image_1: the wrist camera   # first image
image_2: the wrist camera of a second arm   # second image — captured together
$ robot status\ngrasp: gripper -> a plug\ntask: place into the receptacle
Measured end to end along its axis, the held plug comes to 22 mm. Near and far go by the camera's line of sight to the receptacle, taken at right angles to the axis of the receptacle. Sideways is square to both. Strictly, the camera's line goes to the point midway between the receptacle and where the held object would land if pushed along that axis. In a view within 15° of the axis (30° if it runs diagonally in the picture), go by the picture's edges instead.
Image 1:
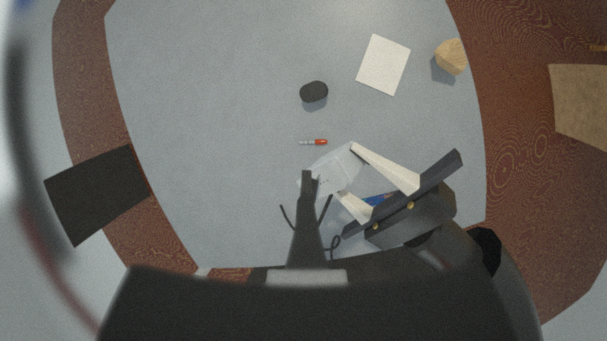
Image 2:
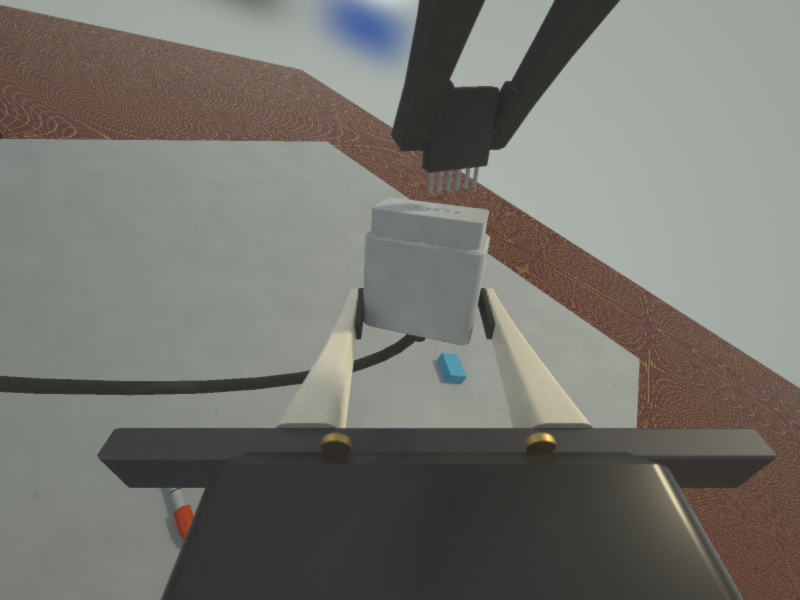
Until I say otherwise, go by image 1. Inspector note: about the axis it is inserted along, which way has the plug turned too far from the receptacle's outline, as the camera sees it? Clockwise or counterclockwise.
counterclockwise

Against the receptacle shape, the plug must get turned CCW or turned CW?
CW

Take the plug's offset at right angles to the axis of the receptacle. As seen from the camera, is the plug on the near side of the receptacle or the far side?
near

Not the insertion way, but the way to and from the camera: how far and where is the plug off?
4.8 mm too close to the camera

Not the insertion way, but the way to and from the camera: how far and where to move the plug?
4.8 mm farther from the camera

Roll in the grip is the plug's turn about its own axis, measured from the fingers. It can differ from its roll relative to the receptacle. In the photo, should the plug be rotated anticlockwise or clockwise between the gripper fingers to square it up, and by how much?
It should be rotated 8° anticlockwise between the fingers.

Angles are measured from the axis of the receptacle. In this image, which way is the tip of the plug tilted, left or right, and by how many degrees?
Left, 9 degrees

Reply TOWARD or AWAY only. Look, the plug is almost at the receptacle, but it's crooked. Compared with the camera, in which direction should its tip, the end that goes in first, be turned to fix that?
AWAY
